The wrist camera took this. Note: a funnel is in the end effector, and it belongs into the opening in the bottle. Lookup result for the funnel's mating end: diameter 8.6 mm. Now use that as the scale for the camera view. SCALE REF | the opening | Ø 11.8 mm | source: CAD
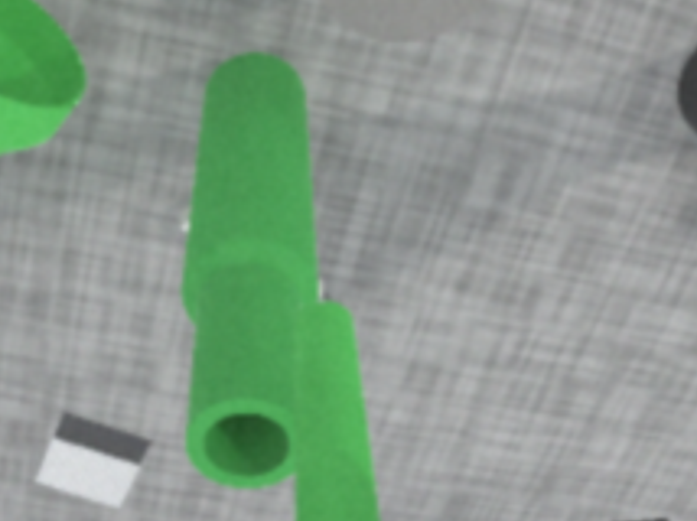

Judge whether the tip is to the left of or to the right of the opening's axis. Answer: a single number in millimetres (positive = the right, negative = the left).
9.9

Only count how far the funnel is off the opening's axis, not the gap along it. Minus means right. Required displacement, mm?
9.9 mm

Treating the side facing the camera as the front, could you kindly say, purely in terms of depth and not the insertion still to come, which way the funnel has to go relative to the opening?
Toward the back

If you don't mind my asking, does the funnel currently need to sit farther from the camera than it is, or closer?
farther

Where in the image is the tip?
(324, 325)

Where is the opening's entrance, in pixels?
(246, 445)

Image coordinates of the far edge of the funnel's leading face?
(323, 348)

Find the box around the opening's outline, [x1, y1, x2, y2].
[203, 412, 290, 476]

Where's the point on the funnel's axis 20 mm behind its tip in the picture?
(332, 442)

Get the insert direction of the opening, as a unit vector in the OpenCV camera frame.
[-0.02, -0.56, 0.83]

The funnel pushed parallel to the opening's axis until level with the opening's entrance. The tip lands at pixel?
(321, 291)

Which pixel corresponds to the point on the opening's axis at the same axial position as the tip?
(246, 481)
